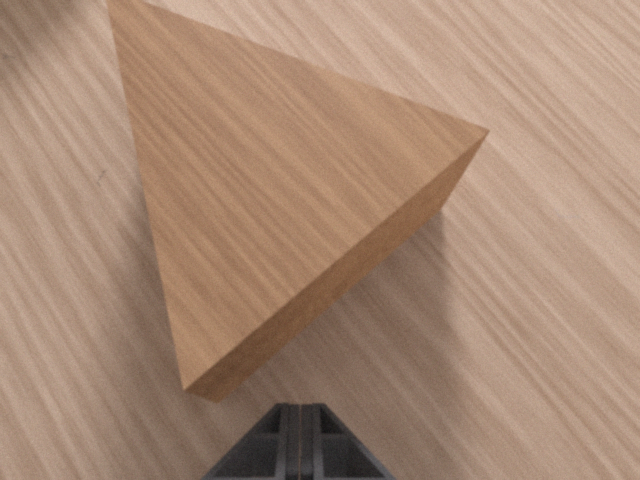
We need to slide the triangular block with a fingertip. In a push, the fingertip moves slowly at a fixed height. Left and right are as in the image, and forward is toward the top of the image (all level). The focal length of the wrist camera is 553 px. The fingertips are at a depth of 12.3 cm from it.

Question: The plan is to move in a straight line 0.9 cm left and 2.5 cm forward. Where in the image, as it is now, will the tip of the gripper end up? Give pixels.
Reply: (264, 308)

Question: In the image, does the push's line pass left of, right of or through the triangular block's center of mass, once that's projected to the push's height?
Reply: Left of it

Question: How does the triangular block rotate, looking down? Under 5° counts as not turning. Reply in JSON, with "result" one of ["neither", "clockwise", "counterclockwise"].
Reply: {"result": "clockwise"}

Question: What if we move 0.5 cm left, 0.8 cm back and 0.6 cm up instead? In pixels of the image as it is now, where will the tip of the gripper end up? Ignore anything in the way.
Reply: (274, 455)

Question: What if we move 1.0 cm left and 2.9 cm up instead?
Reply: (243, 411)

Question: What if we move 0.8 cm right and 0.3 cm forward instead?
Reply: (334, 401)
